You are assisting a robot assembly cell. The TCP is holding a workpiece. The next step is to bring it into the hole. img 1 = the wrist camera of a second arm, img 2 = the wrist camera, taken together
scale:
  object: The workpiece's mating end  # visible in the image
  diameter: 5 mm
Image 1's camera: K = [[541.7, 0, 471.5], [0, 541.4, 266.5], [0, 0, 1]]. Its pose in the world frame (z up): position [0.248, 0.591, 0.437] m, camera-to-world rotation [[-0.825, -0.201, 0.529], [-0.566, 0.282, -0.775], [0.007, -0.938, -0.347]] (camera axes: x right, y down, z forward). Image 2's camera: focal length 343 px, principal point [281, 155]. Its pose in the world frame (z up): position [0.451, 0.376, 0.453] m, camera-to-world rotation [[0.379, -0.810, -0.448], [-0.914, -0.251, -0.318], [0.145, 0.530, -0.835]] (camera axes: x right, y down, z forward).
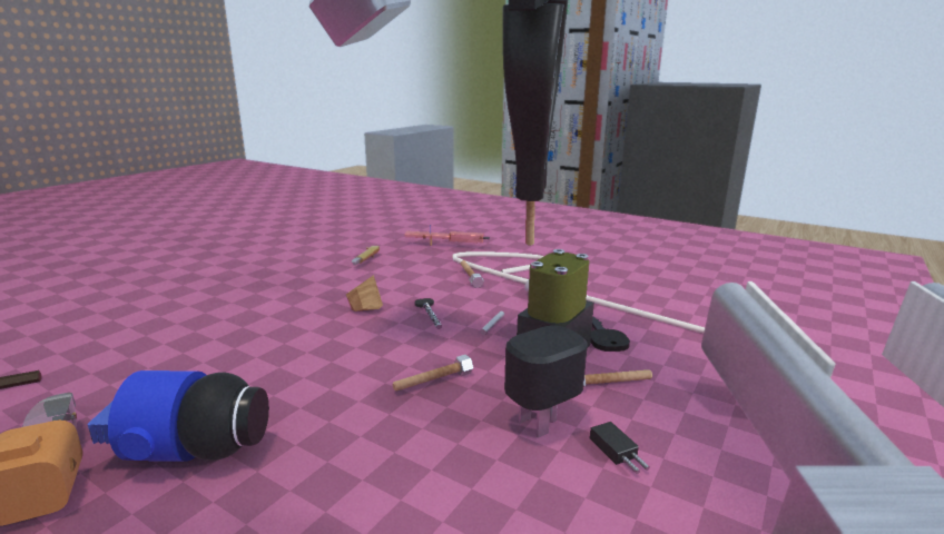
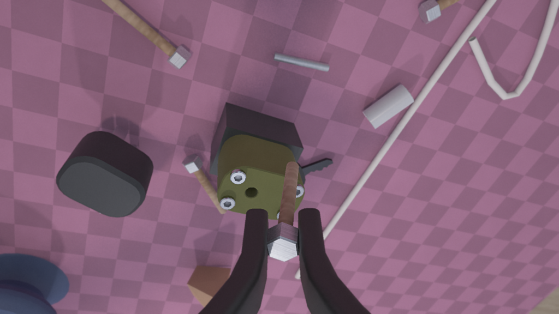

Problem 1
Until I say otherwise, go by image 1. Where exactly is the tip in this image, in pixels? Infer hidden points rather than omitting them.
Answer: [529, 243]
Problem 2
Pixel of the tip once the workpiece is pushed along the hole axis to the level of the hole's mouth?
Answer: [529, 253]
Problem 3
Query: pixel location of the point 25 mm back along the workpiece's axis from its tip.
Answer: [530, 205]
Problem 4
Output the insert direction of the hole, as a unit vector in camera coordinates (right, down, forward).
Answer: [-0.01, 0.94, 0.35]
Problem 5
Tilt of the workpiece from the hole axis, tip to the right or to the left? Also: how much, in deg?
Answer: Right, 1°
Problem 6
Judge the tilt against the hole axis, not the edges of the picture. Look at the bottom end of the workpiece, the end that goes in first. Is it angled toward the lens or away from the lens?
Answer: away
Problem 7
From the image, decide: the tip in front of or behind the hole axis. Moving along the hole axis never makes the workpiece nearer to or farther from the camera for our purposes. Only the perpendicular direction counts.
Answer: Behind
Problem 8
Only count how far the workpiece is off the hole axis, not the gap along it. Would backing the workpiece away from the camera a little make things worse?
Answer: Yes
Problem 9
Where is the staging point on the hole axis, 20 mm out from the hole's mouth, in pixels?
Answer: [558, 229]
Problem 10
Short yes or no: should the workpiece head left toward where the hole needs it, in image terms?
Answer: No
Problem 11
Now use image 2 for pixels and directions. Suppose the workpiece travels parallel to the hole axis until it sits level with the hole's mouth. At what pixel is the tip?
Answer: [290, 158]
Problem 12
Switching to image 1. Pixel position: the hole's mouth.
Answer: [555, 265]
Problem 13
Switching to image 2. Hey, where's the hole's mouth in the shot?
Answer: [251, 192]
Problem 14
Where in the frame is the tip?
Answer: [292, 165]
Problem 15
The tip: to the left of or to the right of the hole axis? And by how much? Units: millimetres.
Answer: Right, 19.0 mm
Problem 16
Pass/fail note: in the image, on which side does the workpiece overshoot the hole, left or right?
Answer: Right
